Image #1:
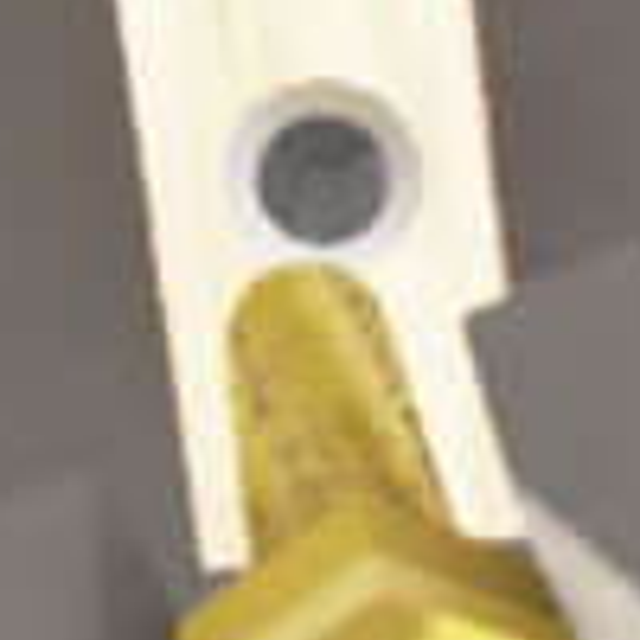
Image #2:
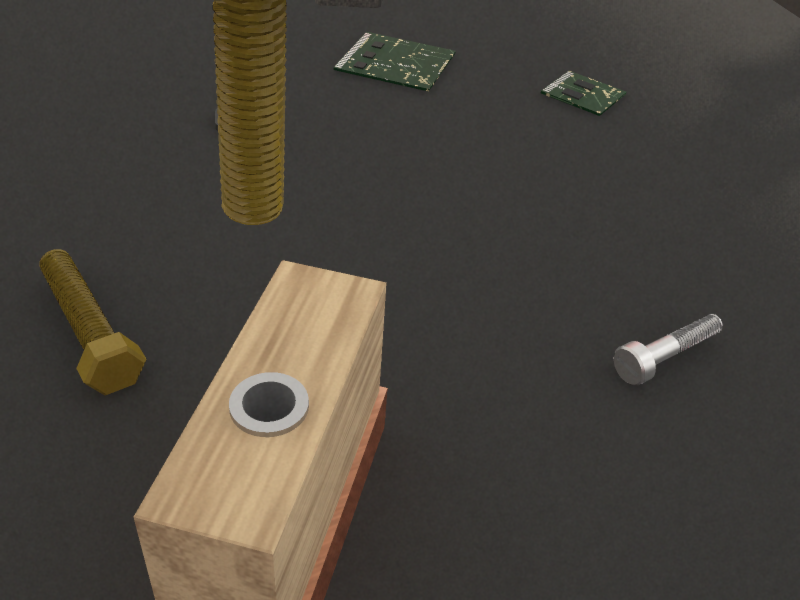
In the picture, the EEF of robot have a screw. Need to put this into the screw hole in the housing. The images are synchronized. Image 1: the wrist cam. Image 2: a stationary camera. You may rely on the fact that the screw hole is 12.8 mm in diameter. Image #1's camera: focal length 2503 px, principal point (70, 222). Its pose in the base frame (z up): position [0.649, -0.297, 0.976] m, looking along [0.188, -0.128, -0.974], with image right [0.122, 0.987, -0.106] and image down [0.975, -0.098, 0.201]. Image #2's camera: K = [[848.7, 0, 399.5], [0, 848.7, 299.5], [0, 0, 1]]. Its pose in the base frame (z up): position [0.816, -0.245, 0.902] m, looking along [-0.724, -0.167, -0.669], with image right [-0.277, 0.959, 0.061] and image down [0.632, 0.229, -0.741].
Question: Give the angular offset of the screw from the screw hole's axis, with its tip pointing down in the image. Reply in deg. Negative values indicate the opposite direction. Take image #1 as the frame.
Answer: -3
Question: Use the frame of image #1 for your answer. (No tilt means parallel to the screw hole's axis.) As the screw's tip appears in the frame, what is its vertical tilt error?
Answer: Tip tilted up
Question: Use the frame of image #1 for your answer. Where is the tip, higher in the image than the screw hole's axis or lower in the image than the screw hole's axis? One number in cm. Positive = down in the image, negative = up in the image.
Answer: 0.0
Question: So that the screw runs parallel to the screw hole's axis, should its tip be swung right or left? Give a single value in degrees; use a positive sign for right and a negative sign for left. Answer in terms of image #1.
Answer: 5
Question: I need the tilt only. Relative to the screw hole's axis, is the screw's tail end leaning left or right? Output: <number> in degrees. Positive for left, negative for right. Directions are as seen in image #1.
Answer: -5
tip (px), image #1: (306, 335)
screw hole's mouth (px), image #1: (322, 181)
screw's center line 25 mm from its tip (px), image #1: (333, 457)
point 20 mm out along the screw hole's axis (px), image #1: (320, 224)
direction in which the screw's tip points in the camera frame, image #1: [0.02, -0.26, 0.97]
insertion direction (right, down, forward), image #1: [0.11, -0.20, 0.97]
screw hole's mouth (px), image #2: (269, 401)
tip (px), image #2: (252, 206)
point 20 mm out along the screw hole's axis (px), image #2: (265, 342)
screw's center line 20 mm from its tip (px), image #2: (251, 121)
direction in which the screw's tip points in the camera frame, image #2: [-0.11, 0.68, 0.72]
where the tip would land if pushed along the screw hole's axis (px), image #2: (266, 401)
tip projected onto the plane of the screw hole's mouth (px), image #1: (315, 184)
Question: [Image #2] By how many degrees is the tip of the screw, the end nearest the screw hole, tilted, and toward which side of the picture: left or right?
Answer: 2° to the left
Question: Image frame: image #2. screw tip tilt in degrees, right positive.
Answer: -2
